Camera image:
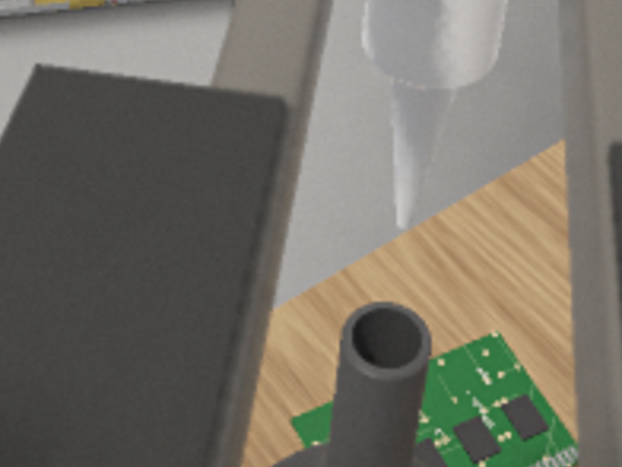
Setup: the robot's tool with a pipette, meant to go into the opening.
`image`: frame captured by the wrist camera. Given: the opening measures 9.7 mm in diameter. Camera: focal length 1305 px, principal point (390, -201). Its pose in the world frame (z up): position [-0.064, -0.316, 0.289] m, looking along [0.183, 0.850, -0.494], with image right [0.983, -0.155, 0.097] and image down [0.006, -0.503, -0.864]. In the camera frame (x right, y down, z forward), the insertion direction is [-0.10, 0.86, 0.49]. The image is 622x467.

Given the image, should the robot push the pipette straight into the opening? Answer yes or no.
No. Shift the pipette 3.0 mm away from the camera. Then push it straight in.

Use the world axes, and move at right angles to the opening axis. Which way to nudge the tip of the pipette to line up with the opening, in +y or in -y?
+y

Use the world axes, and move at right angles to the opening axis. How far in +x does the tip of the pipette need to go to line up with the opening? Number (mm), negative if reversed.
0.8

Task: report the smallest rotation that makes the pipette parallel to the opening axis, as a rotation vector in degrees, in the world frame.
[0, 0, 0]

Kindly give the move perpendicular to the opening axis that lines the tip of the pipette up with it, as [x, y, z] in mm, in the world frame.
[0.8, 2.8, 0.0]

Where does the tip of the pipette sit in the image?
(403, 222)

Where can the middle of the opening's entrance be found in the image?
(386, 337)

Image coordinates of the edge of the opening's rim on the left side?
(351, 331)

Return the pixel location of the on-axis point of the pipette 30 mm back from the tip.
(430, 35)

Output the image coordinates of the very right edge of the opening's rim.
(421, 343)

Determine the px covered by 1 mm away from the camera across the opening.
6.2

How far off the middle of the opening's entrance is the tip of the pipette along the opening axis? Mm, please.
25.4 mm

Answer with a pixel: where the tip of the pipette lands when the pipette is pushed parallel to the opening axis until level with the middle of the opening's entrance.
(384, 356)

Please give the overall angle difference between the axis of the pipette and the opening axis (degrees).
0 degrees
